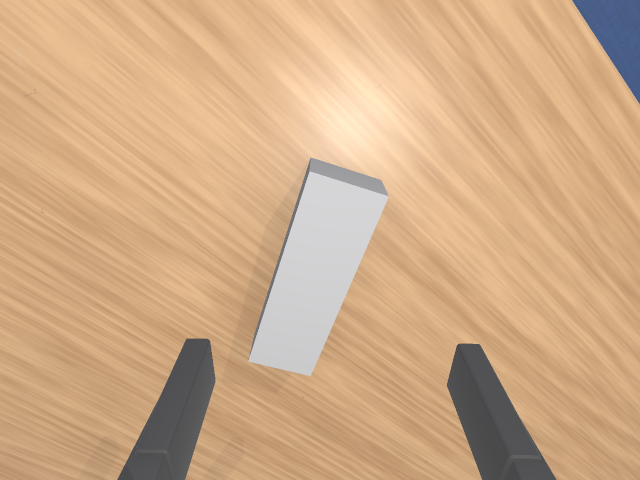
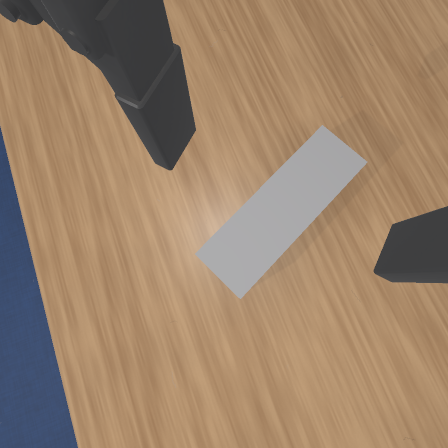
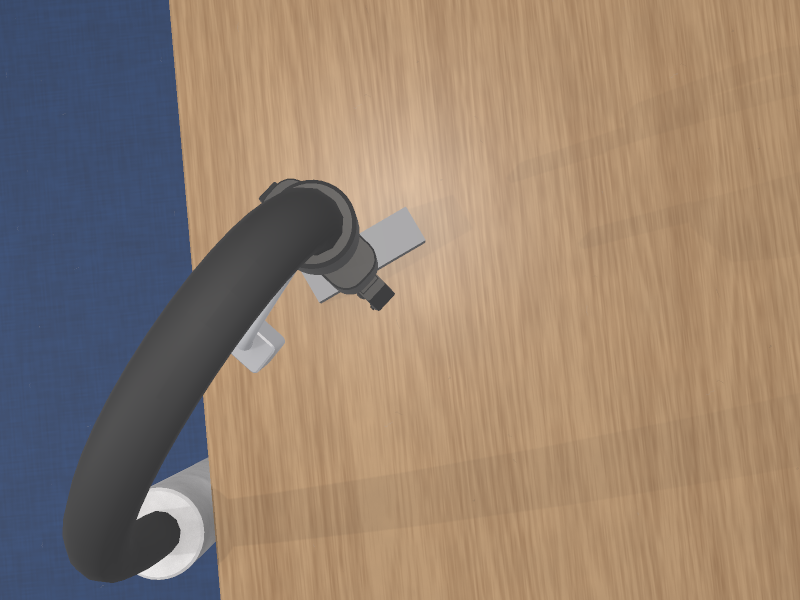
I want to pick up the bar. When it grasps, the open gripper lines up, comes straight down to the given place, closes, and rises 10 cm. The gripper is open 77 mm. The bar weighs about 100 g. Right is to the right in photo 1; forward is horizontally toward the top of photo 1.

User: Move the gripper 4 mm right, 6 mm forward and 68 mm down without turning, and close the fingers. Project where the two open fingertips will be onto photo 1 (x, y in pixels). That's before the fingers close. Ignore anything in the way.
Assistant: [255, 245] and [417, 249]

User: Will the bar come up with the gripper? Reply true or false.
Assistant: false
